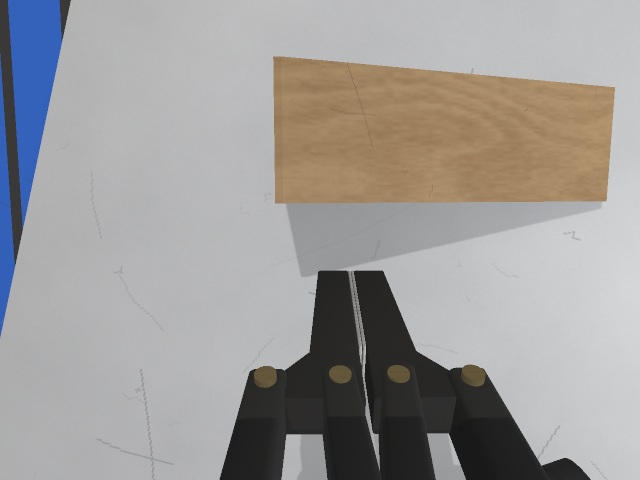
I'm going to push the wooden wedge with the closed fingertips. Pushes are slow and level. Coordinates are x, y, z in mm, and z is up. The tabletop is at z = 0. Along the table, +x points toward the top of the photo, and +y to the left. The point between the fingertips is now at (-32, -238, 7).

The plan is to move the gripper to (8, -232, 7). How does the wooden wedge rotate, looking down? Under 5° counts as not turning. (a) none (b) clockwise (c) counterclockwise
b
